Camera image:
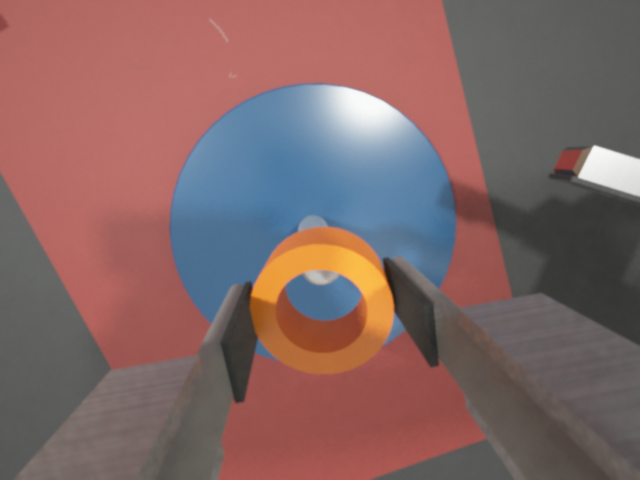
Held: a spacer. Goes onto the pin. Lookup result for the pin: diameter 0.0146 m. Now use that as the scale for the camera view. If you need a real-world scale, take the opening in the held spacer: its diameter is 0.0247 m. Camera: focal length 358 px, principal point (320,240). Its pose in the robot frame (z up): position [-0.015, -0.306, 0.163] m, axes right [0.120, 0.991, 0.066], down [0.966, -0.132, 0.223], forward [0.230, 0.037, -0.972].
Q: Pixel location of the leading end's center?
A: (324,285)
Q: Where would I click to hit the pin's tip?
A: (321,265)
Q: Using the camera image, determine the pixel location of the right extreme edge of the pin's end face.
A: (340,260)
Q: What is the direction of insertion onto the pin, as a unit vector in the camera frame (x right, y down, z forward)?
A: [-0.07, -0.22, 0.97]
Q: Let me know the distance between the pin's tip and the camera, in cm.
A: 12.0 cm
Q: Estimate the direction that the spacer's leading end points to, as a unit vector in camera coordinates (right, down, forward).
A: [0.05, -0.28, 0.96]
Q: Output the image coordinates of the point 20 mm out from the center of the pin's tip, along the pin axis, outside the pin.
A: (326,285)
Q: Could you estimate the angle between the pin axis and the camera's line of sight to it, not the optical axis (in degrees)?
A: 17°
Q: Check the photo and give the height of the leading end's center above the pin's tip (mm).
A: 8.3 mm
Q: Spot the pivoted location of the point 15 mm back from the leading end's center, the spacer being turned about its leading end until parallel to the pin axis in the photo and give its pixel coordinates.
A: (328,304)
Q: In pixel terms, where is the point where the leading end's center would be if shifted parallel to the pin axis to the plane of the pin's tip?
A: (322,276)
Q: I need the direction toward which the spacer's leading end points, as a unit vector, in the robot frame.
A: [-0.05, 0.13, -0.99]
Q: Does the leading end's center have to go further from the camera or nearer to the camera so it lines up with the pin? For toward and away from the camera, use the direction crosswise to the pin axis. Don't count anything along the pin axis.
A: Nearer
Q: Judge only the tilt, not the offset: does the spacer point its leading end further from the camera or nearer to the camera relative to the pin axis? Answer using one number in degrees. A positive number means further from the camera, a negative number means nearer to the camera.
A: -2
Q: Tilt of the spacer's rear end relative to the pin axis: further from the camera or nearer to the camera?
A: Further
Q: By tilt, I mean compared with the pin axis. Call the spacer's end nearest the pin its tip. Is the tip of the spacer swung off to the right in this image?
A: Yes.
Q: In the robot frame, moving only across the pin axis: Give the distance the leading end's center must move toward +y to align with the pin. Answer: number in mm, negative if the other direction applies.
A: 0.4
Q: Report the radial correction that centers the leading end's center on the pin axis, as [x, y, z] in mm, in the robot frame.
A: [-4.2, 0.4, 0.0]
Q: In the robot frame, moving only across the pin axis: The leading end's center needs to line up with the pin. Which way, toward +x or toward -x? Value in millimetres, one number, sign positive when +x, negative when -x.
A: -4.2
